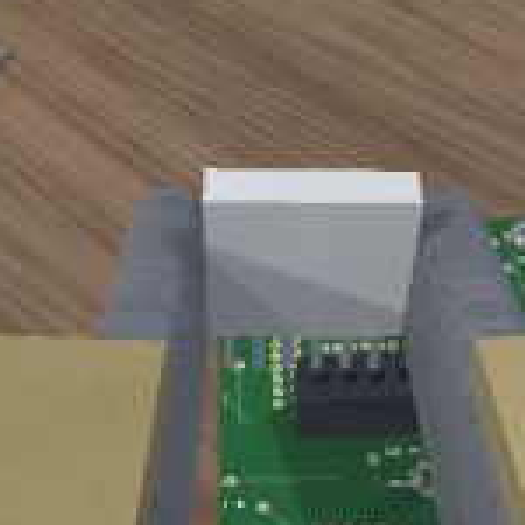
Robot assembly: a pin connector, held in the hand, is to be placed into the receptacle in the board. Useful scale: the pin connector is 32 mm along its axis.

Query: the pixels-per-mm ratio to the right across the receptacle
7.6
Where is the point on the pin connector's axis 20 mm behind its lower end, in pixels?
(308, 262)
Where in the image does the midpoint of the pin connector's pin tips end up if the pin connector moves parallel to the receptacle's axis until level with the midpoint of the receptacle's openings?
(299, 400)
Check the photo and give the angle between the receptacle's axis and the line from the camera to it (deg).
34
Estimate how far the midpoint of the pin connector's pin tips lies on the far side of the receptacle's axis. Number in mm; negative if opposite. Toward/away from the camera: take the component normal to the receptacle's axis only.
-6
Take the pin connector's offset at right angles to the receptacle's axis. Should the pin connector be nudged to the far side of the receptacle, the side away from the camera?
Yes
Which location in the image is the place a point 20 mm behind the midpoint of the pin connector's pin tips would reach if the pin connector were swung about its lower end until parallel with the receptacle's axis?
(308, 262)
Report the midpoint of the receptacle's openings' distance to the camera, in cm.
14.4 cm
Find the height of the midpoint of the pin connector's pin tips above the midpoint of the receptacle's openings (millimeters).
8
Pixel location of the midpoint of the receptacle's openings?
(390, 375)
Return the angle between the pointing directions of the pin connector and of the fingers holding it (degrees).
67
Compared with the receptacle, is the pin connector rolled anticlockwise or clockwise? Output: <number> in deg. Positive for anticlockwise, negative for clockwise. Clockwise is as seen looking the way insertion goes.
-2
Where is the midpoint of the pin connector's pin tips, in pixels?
(301, 365)
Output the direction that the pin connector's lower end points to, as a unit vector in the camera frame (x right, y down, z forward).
[-0.02, 0.81, 0.58]
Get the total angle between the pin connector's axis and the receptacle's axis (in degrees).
0
